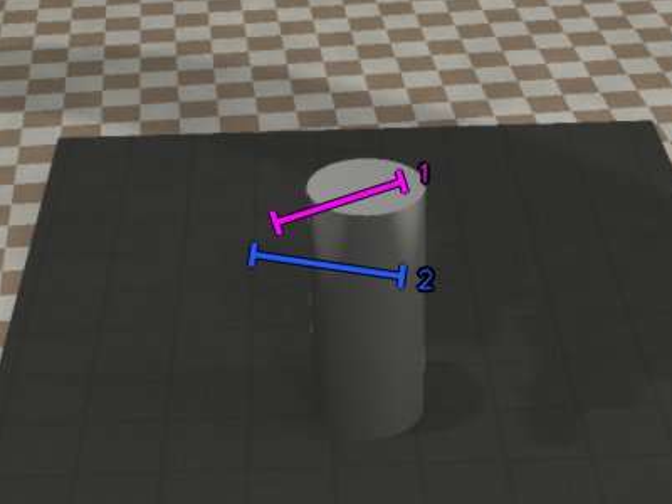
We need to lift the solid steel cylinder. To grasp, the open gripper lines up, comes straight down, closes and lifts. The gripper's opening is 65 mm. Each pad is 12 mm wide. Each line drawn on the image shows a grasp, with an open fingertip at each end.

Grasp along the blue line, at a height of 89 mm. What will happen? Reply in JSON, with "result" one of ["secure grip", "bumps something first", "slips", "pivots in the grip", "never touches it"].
{"result": "slips"}
